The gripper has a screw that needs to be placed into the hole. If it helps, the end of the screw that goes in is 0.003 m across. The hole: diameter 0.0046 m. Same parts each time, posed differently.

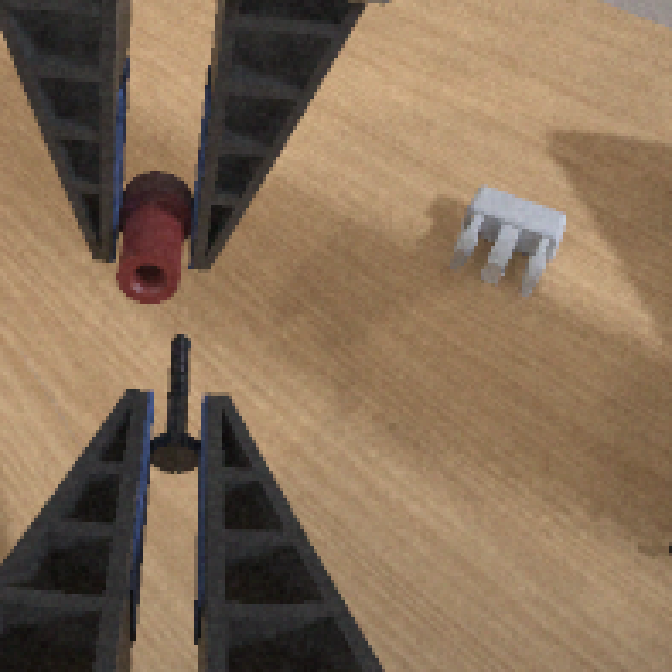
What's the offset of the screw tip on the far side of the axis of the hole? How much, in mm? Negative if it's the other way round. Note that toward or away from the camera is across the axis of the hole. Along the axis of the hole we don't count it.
+8
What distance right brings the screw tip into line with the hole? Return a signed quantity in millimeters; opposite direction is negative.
-6
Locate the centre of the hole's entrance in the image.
x=148, y=279

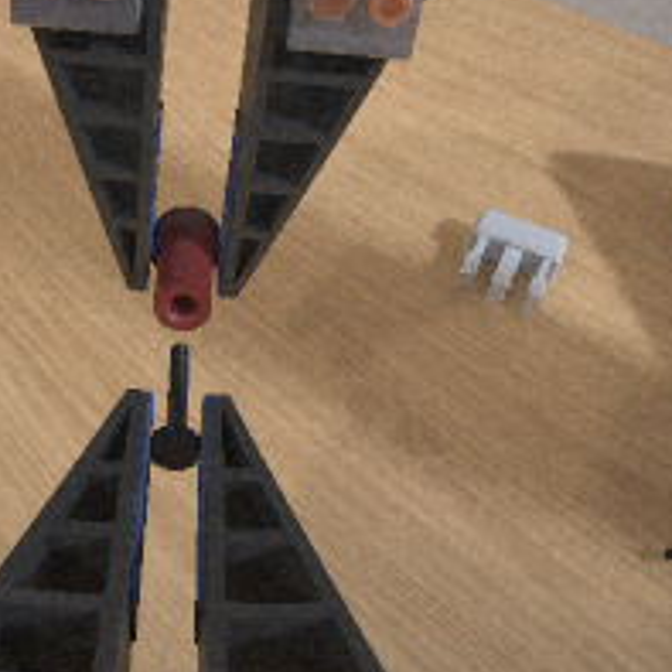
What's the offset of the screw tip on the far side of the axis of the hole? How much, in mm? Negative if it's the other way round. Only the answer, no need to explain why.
+1
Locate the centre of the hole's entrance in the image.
x=182, y=308

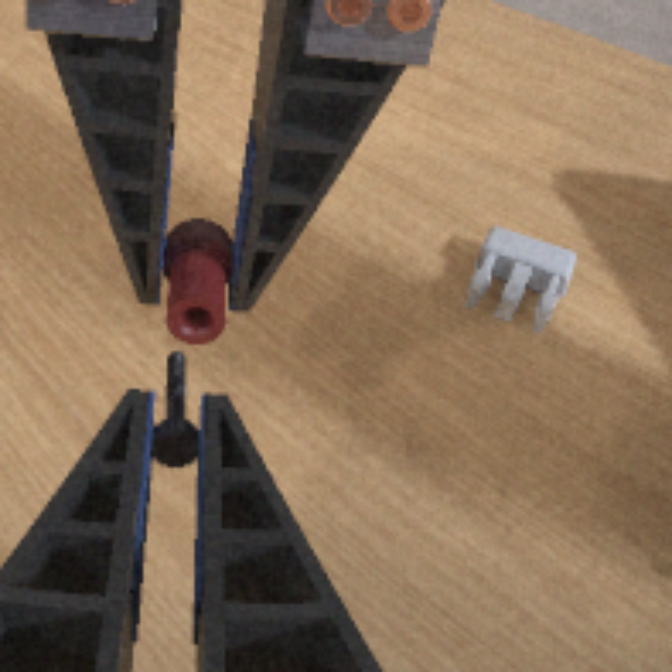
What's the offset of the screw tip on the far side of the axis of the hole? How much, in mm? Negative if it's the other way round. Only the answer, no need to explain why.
+3
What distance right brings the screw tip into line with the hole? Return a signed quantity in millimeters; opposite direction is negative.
+3
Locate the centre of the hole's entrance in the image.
x=195, y=321

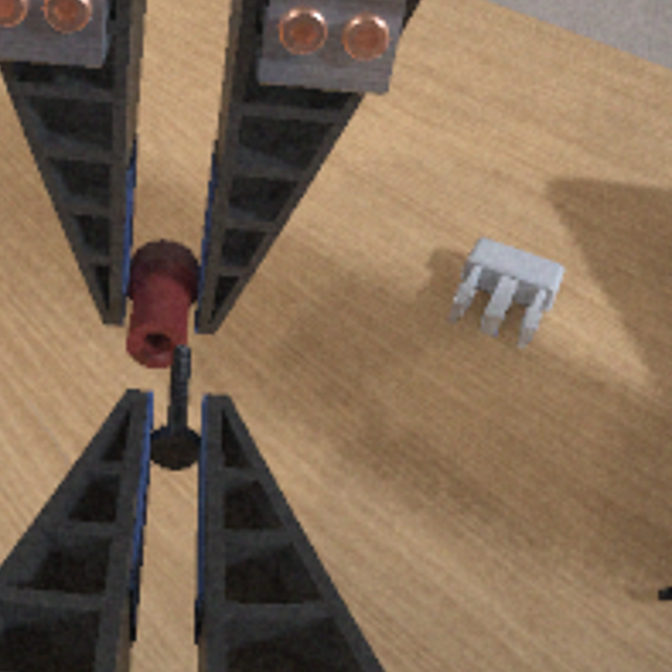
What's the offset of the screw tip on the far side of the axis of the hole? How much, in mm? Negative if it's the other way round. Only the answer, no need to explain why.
-2
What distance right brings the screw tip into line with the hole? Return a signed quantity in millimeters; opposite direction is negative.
-4
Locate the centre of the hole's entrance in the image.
x=156, y=346

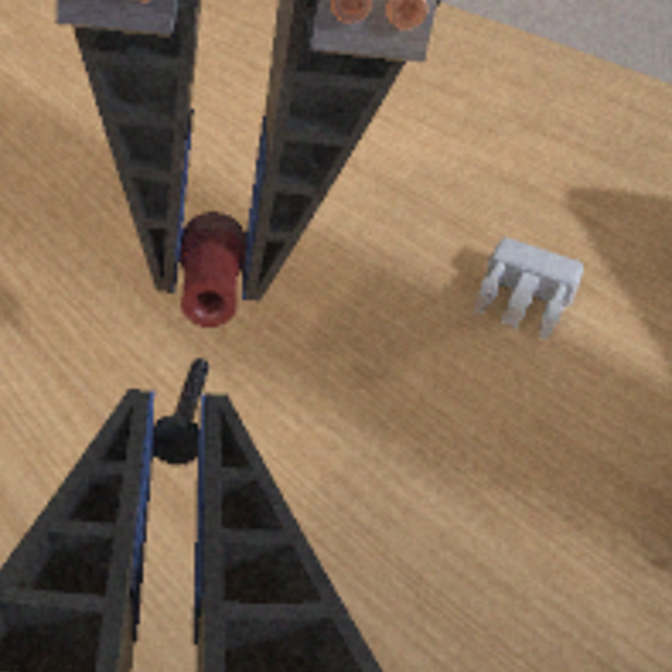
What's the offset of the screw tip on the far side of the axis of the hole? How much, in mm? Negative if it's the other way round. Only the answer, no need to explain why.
+2
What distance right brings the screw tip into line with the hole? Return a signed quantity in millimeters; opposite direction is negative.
+1
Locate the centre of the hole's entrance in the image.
x=209, y=304

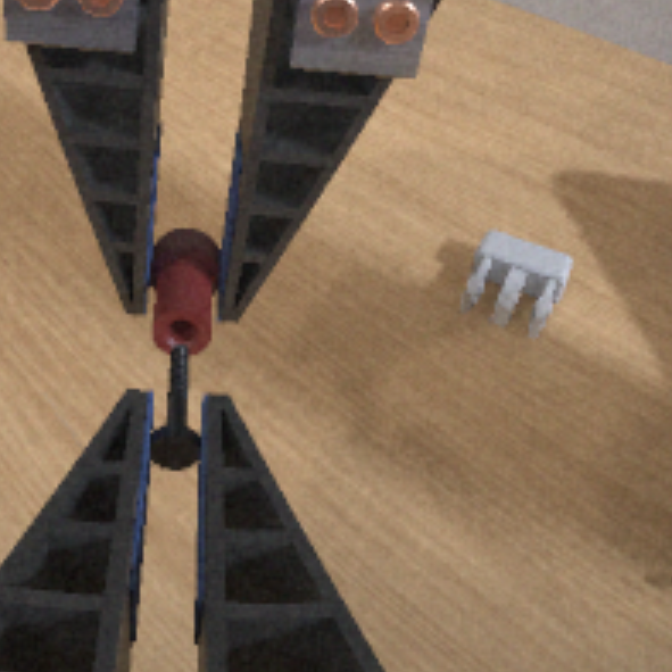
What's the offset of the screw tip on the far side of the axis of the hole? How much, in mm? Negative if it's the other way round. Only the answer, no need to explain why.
0
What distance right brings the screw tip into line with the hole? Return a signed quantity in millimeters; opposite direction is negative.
0
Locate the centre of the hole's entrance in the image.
x=181, y=334

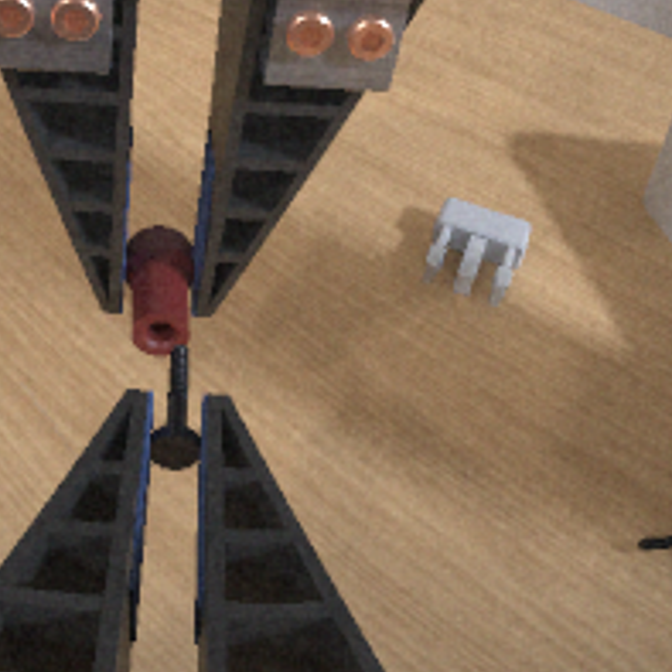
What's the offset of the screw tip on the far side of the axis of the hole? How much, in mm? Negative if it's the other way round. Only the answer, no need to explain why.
-2
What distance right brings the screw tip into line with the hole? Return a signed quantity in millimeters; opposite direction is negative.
-3
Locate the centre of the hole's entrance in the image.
x=160, y=335

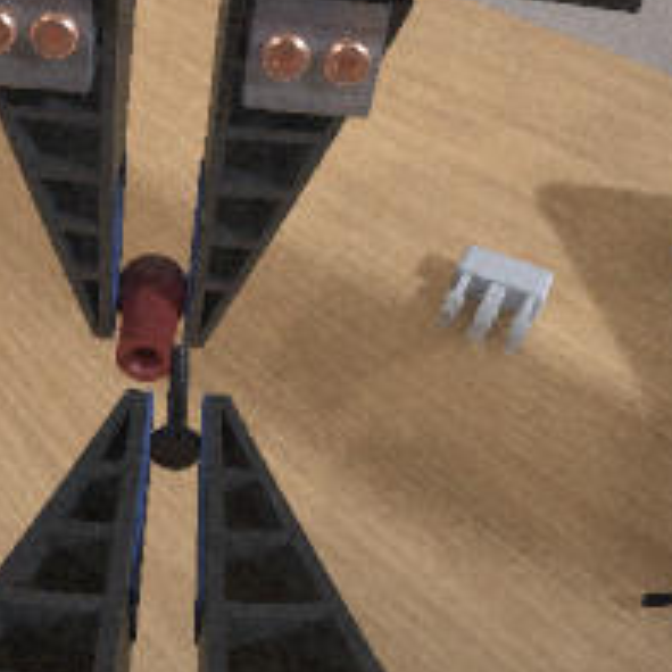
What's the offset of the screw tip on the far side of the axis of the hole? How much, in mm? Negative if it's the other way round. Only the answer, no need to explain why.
-6
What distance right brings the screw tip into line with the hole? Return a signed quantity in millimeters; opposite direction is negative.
-6
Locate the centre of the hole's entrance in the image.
x=144, y=360
